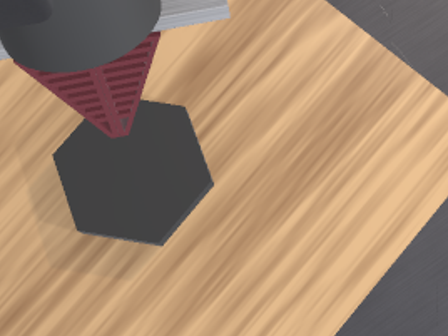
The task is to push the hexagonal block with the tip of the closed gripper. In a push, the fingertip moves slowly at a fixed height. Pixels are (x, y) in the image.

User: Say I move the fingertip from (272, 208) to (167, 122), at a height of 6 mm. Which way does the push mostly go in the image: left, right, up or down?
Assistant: left

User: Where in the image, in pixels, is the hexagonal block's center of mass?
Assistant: (134, 170)

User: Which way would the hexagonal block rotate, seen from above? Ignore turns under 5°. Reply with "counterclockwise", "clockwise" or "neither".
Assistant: counterclockwise
